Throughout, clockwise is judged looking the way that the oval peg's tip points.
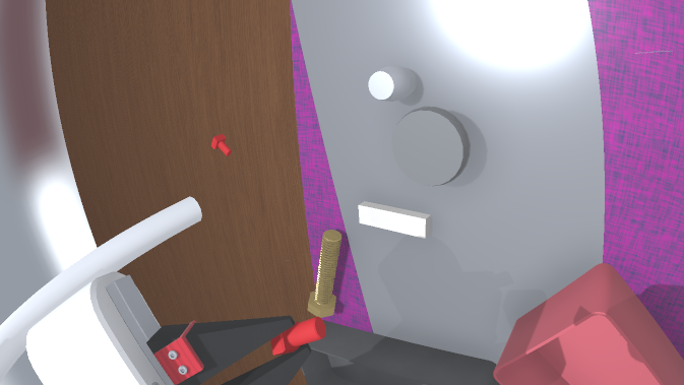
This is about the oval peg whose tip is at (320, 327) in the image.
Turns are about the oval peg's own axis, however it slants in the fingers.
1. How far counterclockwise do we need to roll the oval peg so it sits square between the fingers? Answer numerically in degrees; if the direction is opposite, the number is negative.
-31.9
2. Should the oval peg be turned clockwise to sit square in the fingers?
Yes
